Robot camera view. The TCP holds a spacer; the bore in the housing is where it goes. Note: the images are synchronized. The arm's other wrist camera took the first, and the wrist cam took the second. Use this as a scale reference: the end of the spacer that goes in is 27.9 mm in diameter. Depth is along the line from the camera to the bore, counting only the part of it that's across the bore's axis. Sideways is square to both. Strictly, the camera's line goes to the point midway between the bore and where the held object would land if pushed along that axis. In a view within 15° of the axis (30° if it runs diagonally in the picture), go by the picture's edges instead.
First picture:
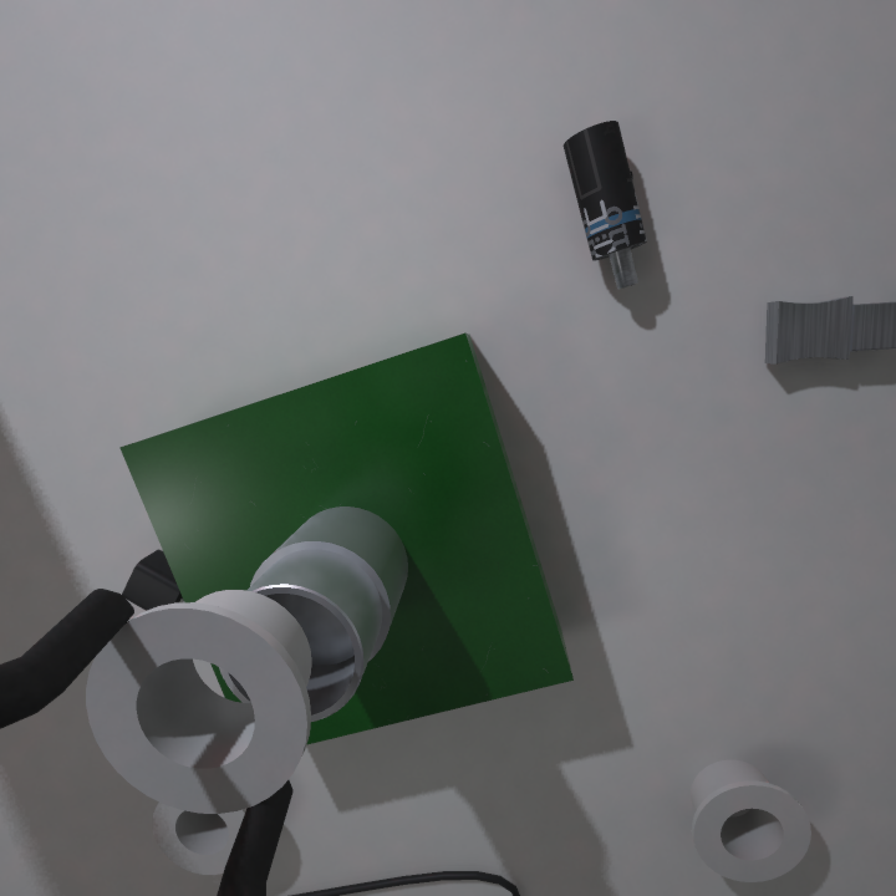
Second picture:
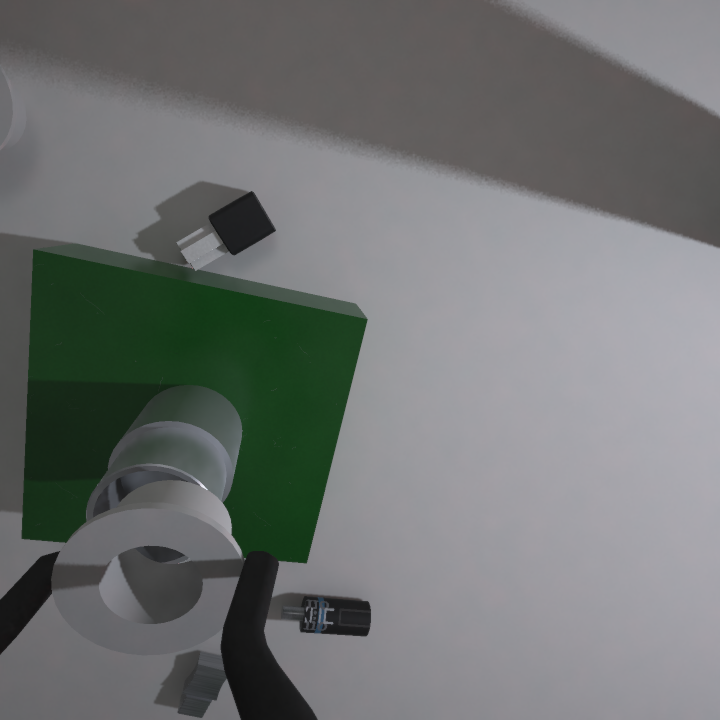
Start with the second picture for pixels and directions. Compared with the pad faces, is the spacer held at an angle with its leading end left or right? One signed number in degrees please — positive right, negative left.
-9

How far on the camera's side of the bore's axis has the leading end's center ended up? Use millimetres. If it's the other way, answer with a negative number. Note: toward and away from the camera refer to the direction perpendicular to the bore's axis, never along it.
5.3

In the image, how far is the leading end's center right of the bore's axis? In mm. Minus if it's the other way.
5.5

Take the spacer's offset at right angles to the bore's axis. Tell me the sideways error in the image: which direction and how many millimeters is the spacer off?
Right, 5.5 mm
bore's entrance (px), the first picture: (288,656)
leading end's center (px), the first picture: (241,656)
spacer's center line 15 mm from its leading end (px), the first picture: (202,705)
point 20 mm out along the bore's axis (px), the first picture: (247,718)
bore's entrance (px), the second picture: (152,518)
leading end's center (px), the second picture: (172,530)
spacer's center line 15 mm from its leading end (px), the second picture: (155,577)
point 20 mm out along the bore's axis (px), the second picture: (126,577)
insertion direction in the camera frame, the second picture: [-0.15, -0.31, 0.94]
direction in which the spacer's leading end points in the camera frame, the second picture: [-0.15, -0.31, 0.94]
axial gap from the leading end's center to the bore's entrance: 8.6 mm
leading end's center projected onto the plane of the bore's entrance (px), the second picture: (180,508)
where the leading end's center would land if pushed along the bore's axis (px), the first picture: (259,634)
